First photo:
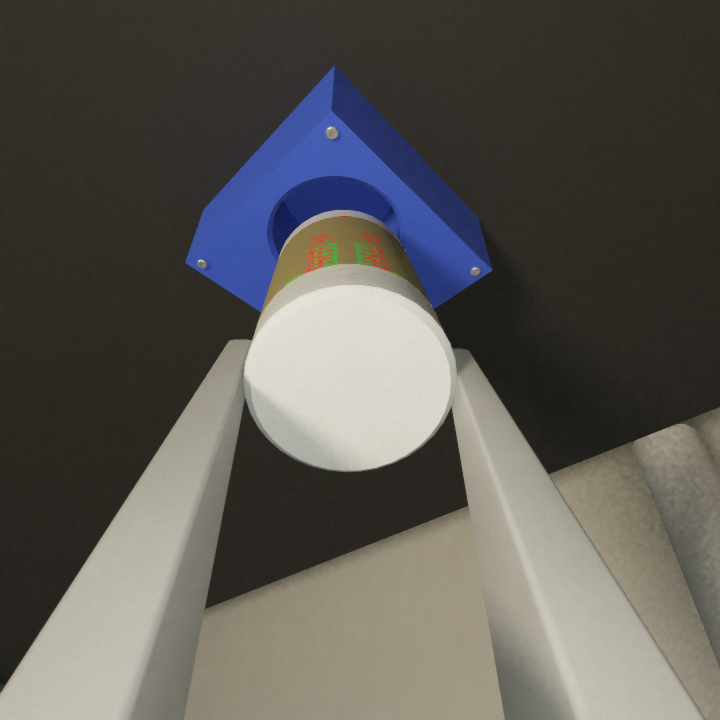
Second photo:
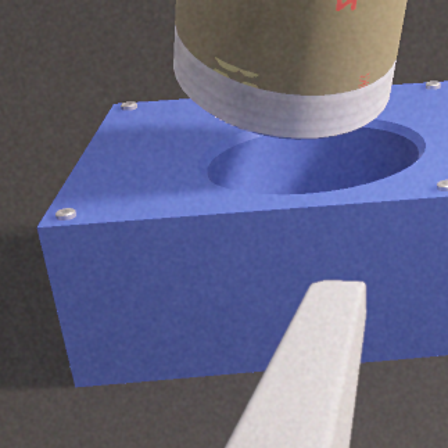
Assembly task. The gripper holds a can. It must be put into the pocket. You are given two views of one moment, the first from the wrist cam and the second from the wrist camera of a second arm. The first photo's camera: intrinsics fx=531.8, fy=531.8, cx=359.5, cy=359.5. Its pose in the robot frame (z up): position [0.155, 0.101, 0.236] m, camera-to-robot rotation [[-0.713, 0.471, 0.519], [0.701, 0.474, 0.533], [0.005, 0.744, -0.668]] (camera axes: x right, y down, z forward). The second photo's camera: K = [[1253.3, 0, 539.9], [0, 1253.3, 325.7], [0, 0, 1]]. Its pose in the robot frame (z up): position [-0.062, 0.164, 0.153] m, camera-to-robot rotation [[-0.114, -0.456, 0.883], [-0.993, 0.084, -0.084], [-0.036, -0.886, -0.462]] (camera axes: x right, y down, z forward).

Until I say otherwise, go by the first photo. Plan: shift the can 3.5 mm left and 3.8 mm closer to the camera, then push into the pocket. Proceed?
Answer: No. Swing the can's back end 22 degrees farther from the camera, pivoting on its leading end. Then make that move, and guide it straight in.
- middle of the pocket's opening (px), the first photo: (336, 239)
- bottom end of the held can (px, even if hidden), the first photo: (343, 275)
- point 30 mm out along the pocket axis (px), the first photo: (334, 284)
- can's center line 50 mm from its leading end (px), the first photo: (346, 321)
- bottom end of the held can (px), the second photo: (283, 80)
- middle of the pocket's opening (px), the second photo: (313, 152)
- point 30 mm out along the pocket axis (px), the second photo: (298, 40)
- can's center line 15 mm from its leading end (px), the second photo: (289, 29)
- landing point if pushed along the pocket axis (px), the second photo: (293, 153)
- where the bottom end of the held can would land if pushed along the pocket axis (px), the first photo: (344, 247)

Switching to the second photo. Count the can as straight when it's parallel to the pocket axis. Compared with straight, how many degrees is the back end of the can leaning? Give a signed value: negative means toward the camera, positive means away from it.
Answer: -19°

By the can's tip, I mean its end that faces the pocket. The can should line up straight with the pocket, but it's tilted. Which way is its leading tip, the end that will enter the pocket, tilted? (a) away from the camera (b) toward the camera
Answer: a
